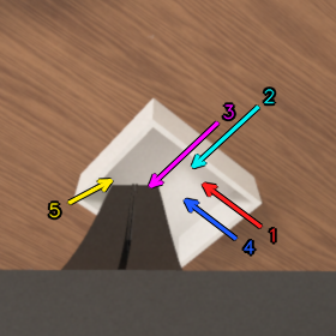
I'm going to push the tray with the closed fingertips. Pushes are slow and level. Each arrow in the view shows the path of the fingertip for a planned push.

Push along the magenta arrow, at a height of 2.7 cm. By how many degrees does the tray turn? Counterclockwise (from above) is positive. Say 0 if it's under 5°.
26
